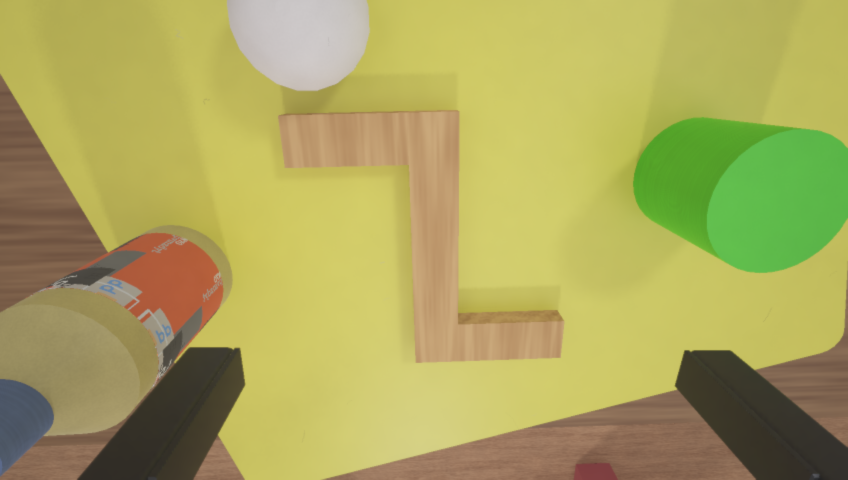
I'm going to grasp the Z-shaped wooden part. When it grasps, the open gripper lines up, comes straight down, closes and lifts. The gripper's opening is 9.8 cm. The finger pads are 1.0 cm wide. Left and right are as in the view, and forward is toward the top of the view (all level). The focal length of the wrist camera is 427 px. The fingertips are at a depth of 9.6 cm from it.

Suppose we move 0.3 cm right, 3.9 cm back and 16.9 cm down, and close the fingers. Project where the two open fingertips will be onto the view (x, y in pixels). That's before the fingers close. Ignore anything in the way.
(358, 250) and (513, 252)

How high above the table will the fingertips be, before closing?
0.7 cm

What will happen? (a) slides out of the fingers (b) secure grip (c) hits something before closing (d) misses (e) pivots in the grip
b
